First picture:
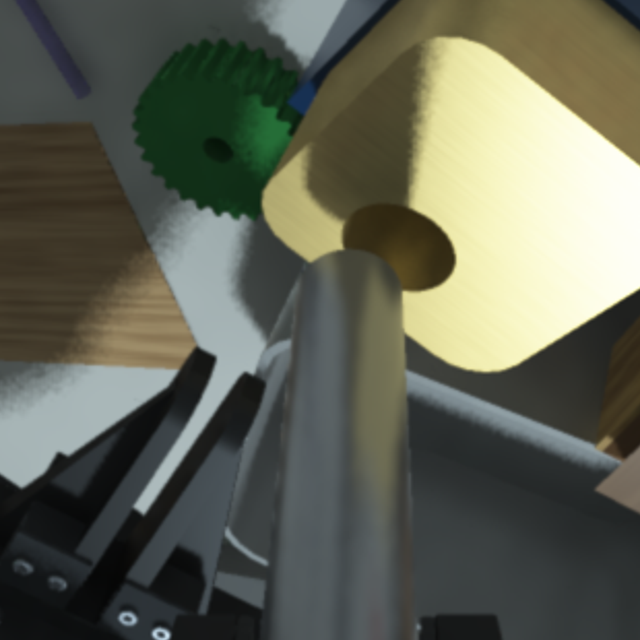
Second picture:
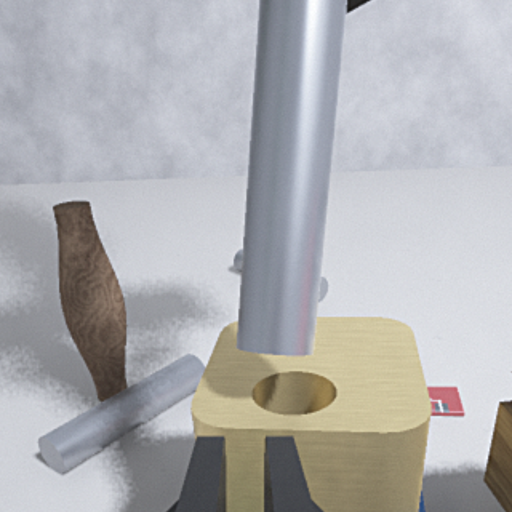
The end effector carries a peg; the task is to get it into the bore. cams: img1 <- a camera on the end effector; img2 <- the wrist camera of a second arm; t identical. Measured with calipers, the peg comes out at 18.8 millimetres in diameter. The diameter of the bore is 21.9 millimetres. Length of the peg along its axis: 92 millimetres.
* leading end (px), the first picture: (349, 295)
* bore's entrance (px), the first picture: (398, 248)
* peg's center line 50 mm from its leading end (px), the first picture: (343, 496)
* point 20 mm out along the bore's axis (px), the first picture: (366, 329)
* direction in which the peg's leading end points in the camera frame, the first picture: [0.00, -0.39, 0.92]
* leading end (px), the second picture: (274, 350)
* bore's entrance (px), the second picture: (294, 391)
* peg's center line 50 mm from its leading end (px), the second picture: (292, 128)
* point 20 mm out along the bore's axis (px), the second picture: (292, 320)
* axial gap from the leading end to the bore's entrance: 13.5 mm
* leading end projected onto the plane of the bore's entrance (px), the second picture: (276, 397)
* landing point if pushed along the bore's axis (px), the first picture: (371, 243)
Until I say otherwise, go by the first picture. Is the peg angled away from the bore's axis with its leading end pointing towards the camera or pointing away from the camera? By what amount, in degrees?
away, 18.4°
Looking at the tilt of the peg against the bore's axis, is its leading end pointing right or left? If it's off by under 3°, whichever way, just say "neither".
left
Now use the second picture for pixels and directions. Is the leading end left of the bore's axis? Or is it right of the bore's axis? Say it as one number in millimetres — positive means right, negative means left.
-4.5
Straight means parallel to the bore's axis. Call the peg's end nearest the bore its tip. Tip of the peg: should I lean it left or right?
Right.
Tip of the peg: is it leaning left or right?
Left.
